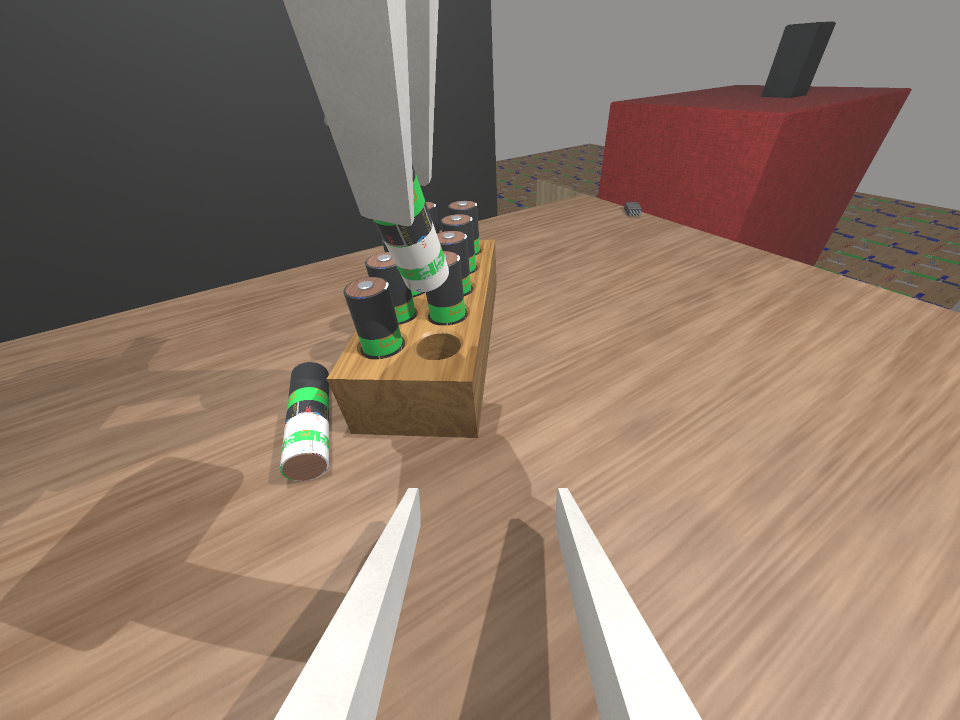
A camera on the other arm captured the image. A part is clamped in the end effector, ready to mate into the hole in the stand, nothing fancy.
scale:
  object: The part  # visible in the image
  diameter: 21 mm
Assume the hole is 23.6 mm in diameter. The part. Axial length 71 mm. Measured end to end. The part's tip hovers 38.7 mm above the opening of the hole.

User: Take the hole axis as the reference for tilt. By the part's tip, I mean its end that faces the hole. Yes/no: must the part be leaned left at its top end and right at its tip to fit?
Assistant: no
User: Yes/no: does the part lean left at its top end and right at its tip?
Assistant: yes
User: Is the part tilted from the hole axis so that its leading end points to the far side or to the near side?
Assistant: far side
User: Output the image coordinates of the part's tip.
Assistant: (427, 275)
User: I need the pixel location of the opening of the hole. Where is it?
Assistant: (438, 344)
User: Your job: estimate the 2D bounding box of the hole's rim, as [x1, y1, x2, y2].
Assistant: [415, 331, 460, 358]
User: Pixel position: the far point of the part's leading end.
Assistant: (423, 261)
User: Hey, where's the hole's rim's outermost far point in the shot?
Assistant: (436, 331)
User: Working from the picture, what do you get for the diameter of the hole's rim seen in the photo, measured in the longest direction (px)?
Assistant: 45 px
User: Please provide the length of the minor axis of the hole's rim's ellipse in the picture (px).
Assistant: 27 px
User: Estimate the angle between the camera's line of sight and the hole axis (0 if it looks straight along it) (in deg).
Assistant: 54°
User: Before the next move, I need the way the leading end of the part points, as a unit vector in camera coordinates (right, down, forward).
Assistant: [0.17, 0.53, 0.83]
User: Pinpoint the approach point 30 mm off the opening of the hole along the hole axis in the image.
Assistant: (429, 293)
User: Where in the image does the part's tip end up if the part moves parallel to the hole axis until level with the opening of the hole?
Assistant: (438, 342)
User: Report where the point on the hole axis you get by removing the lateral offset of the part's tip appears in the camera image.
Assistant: (426, 276)
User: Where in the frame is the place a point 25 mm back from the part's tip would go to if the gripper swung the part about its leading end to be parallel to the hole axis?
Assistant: (417, 220)
